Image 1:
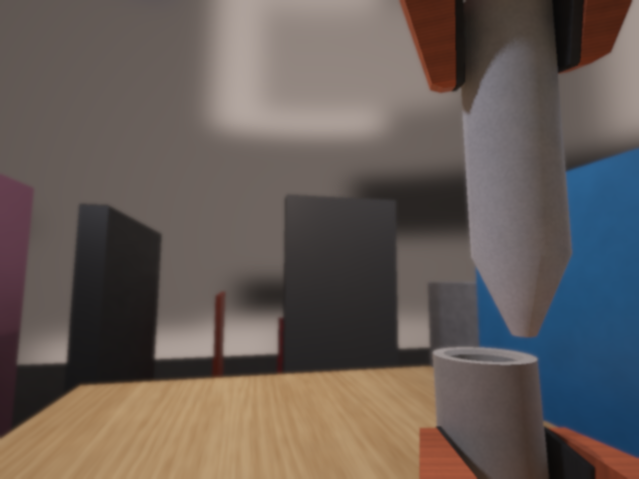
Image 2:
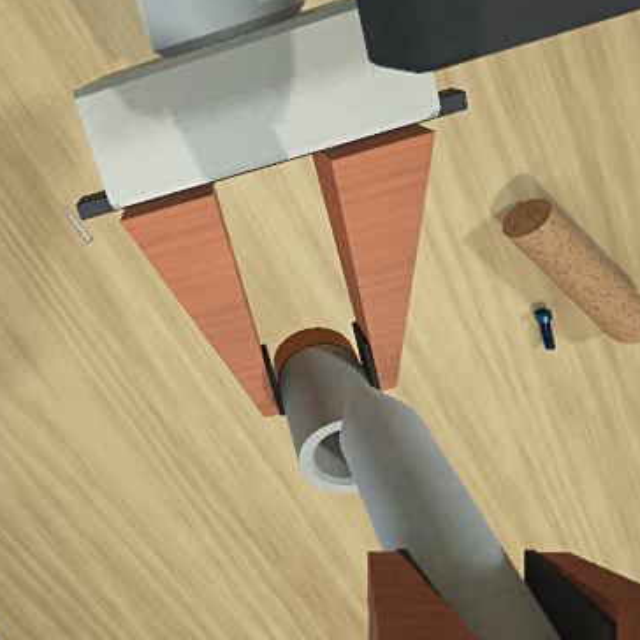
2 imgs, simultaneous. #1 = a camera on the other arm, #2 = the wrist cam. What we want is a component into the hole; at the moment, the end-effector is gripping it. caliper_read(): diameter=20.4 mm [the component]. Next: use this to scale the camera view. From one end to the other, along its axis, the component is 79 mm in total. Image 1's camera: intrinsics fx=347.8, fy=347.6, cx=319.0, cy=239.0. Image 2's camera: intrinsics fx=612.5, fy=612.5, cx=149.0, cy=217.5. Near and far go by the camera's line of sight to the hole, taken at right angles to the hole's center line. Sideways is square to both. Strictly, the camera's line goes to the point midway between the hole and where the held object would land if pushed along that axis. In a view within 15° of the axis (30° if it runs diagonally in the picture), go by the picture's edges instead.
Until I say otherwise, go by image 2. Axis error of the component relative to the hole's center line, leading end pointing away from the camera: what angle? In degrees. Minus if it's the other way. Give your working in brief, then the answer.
If it were straight, the component would be seen about 44° from end-on
It's seen about 39° from end-on
Its back end leans 44 - 39 = 5° toward the camera, so its leading end points away from the camera
Answer: 5

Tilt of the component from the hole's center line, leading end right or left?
left

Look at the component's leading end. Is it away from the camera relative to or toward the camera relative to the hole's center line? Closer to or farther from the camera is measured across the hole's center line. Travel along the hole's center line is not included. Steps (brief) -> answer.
Image 2: leading end at [358, 389], hole at [348, 457]
Image 1: leading end at [524, 334], hole at [482, 354]
Let g be the gap along the axis, d the offset away from image 2's camera, and s the offset to the right in image 2
s ≈ 9.6 mm
In image 2 it looks -15.4 mm out along the axis: 0.75 g + 0.66 d - 0.02 s = -15.4
In image 1 it looks 5.0 mm out along the axis: 0.99 g + 0.14 d - 0.08 s = 5.0
Solving: g = 10.8 mm, d = -35.3 mm
Answer: toward
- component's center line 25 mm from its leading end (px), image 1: [516, 227]
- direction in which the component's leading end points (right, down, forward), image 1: [0.03, 1.00, -0.06]
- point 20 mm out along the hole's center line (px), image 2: [368, 512]
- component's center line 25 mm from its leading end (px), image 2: [391, 454]
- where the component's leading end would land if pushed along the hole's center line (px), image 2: [347, 364]
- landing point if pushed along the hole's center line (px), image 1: [528, 383]
